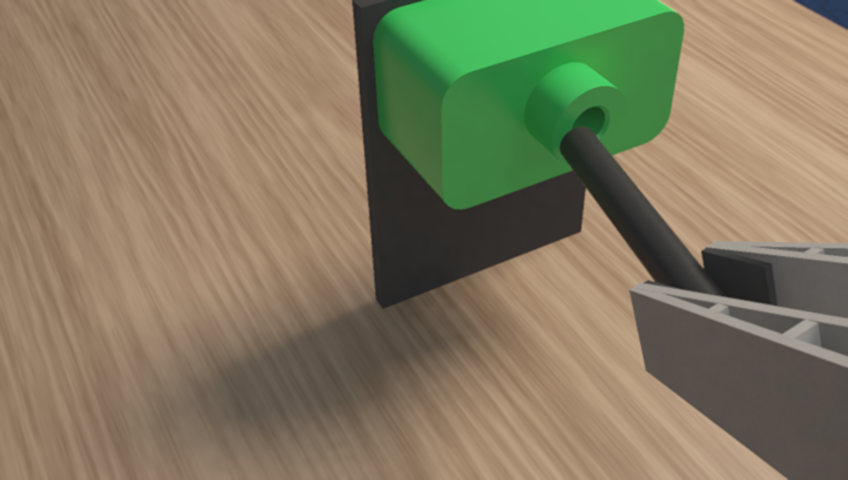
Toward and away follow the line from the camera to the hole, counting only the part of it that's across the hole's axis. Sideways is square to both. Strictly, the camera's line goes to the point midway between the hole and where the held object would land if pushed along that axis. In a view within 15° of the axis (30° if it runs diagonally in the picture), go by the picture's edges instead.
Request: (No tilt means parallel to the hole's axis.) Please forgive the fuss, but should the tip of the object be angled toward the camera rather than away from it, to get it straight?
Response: Yes

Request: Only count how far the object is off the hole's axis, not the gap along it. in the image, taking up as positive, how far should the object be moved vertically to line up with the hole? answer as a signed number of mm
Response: +4.9 mm

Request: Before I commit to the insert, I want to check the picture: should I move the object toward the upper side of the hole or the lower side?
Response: Move it toward the upper side in the picture.

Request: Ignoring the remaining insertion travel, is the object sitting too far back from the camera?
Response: No.

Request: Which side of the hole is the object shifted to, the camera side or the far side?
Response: The camera side, 2.3 mm.

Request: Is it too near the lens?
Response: Yes

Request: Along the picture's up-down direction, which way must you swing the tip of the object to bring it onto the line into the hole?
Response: Downward

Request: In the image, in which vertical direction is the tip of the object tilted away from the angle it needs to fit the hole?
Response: Up
